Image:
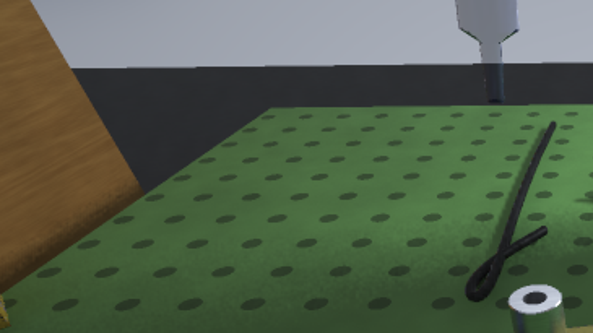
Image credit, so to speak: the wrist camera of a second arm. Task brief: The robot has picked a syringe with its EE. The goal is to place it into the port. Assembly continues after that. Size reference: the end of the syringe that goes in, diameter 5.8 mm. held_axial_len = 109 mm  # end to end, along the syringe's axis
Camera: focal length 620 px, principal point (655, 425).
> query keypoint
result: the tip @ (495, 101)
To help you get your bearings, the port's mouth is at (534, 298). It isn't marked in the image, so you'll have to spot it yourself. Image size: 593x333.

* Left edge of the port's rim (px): (522, 299)

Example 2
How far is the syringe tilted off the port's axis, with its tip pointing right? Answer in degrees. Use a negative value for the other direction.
-5

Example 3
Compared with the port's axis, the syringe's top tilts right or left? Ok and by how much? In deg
Right, 5°
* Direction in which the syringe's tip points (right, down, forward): [-0.06, 0.77, 0.63]
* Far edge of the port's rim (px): (533, 291)
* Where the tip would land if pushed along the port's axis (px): (531, 301)

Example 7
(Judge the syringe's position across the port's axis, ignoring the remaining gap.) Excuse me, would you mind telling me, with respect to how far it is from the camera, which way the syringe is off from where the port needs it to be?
Too near the camera
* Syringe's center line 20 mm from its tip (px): (488, 17)
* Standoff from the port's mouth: 66 mm
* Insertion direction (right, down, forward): [0.01, 0.72, 0.69]

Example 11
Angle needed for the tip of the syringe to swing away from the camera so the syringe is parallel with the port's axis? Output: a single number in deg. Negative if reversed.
3
